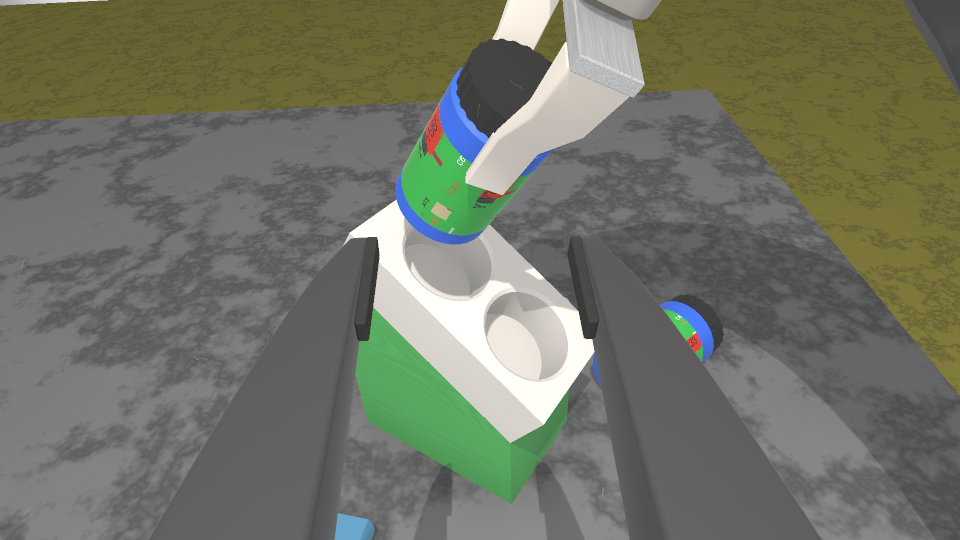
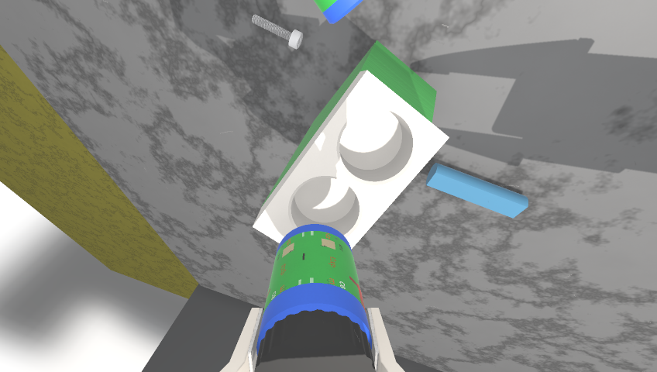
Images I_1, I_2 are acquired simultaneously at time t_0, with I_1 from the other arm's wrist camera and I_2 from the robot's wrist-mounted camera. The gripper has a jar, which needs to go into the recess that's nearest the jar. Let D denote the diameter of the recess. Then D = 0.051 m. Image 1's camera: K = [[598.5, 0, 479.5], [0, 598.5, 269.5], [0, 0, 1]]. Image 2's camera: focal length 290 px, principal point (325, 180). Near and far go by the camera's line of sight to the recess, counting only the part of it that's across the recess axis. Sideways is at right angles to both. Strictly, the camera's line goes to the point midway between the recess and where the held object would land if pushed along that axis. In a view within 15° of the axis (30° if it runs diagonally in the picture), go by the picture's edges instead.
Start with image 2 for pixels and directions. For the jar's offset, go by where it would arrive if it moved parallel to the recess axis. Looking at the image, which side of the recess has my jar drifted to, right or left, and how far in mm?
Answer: Left, 7.3 mm
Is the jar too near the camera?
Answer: No
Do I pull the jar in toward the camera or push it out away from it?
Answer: Pull it in toward the camera, 18.3 mm.
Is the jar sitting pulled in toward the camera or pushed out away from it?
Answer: Pushed out away from the camera, 18.3 mm.
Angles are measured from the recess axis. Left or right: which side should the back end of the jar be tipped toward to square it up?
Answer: Left
